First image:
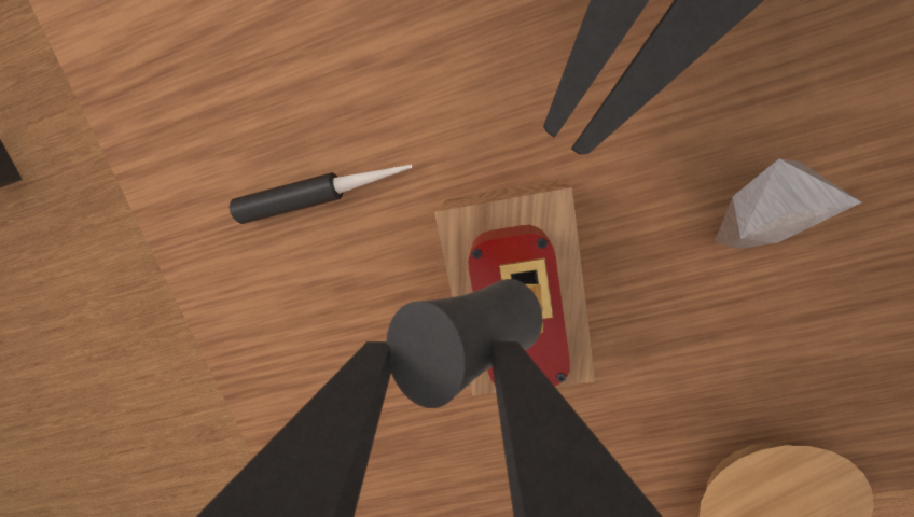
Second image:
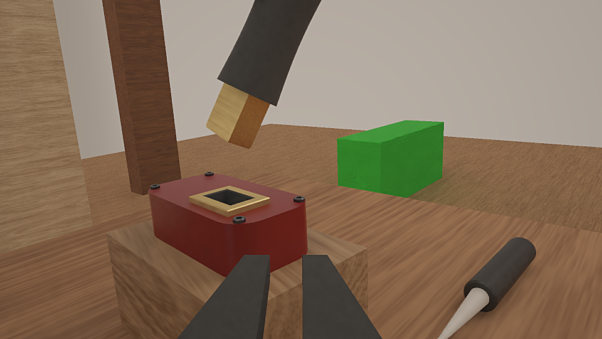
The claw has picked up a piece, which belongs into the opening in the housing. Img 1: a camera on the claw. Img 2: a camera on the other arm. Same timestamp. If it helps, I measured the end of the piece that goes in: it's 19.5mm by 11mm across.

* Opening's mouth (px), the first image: [526, 292]
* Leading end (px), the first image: [530, 307]
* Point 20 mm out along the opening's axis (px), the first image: [530, 308]
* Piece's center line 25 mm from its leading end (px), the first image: [504, 318]
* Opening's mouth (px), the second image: [228, 196]
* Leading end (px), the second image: [227, 137]
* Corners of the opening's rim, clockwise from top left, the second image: [204, 195], [226, 189], [253, 197], [230, 204]
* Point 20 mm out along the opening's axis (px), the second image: [224, 150]
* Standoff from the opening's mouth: 26 mm
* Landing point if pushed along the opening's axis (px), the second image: [232, 198]
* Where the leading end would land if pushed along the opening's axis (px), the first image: [525, 286]
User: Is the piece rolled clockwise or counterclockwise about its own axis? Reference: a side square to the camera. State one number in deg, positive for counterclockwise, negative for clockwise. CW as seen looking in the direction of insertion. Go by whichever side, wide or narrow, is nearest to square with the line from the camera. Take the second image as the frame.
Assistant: 34
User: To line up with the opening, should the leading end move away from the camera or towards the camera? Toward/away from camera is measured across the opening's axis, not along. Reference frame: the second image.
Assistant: Away
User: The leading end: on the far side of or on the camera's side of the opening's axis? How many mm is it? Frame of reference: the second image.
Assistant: 2 mm to the camera's side
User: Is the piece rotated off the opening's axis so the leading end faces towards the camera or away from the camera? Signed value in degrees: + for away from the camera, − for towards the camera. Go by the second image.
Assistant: 0
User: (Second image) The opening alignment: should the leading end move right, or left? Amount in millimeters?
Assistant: 2 mm left
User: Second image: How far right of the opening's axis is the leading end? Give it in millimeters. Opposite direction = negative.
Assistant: 2
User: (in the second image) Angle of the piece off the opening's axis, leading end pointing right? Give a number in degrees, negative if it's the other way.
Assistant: -28
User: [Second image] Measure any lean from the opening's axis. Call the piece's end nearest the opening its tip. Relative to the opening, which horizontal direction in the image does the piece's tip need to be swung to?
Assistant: Right
